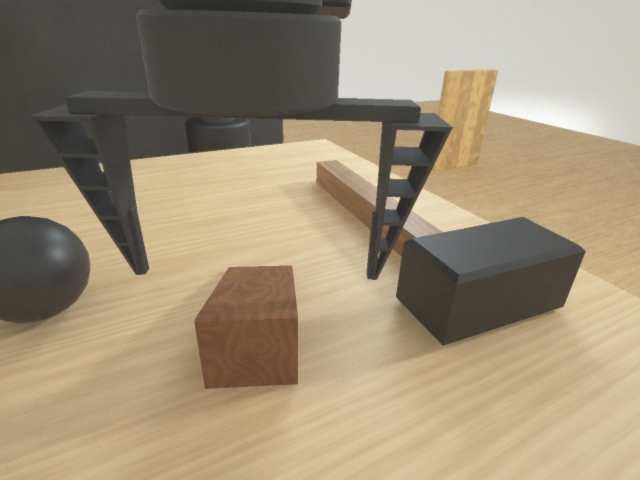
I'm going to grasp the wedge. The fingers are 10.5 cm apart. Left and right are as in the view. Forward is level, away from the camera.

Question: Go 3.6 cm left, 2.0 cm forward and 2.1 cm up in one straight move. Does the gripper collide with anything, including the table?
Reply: No
